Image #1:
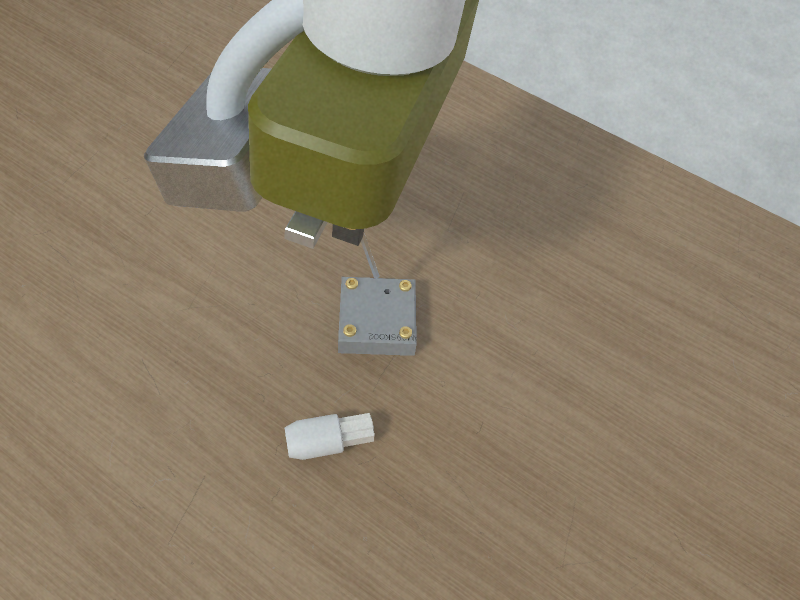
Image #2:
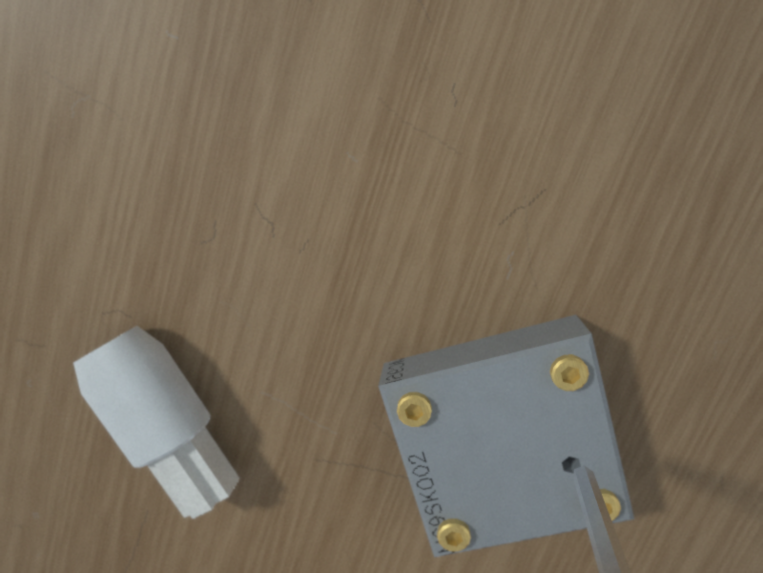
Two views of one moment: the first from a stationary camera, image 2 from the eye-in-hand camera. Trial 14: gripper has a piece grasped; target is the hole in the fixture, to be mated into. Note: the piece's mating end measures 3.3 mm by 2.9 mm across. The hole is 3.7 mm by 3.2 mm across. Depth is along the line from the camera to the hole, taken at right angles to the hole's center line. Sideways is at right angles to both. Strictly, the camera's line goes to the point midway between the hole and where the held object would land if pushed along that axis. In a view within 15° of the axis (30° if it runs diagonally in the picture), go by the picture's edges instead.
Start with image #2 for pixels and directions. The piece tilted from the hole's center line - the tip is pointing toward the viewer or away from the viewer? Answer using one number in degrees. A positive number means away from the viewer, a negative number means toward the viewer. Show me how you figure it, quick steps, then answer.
Tip at (583, 475)
20 mm back along its center line: (602, 533)
If it were straight, that would be at (623, 564)
The difference has a component of 32.8 px toward the viewer
At about 6.86 px/mm, that's 32.8 / 6.86 = 4.8 mm
Its tail end leans asin(4.8 / 20) = 14° that way, so its tip points away from the viewer
So: 14
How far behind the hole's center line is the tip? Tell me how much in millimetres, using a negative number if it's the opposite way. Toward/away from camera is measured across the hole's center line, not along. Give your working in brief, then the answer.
Image #2: tip at (583, 475), hole at (571, 464)
Image #1: tip at (376, 276), hole at (387, 291)
Let g be the gap along the axis, d the offset away from image #2's camera, and s the offset to the right in image #2
s ≈ 1.2 mm
In image #2 it looks 2.0 mm out along the axis: 0.55 g + 0.83 d - 0.01 s = 2.0
In image #1 it looks -6.1 mm across the axis (right is positive): 0.98 d - 0.21 s = -6.1
Solving: g = 12.7 mm, d = -6.0 mm
So: -6.0
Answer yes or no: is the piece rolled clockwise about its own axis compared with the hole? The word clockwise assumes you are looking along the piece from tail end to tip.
Yes
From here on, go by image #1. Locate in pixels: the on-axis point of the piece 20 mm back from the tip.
(368, 254)
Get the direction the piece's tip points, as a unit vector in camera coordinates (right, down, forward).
[0.16, 0.49, 0.85]
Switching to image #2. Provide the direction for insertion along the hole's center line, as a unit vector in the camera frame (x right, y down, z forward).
[0.09, -0.25, 0.96]
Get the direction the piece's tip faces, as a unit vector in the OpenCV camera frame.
[0.23, -0.04, 0.97]
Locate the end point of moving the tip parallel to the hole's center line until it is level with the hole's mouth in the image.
(565, 435)
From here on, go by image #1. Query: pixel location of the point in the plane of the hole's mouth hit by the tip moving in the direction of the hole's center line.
(375, 290)
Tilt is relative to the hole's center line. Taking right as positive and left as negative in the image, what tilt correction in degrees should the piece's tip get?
-13°
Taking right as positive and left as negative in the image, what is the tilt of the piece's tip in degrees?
13°
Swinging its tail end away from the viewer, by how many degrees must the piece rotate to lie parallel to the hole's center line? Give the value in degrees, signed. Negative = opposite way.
5
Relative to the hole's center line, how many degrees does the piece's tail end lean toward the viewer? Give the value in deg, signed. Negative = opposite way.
5
